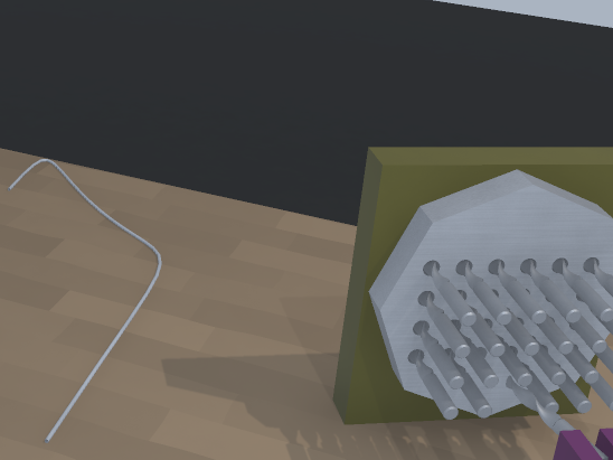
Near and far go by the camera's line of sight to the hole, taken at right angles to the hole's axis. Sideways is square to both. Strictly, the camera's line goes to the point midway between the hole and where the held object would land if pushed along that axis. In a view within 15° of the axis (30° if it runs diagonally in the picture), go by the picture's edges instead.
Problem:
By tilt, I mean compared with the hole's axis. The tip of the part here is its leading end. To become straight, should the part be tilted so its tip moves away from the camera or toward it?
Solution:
It should be tilted so its tip moves away from the camera.
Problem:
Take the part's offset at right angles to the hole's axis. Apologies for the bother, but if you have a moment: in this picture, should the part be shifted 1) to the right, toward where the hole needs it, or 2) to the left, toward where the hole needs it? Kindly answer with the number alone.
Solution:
2
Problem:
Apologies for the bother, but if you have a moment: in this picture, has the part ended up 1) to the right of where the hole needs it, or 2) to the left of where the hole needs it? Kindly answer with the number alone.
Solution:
1
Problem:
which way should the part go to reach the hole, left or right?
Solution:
left
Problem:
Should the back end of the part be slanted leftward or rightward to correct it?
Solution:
It should be slanted leftward.
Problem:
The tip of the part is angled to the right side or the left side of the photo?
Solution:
It is angled to the left side.
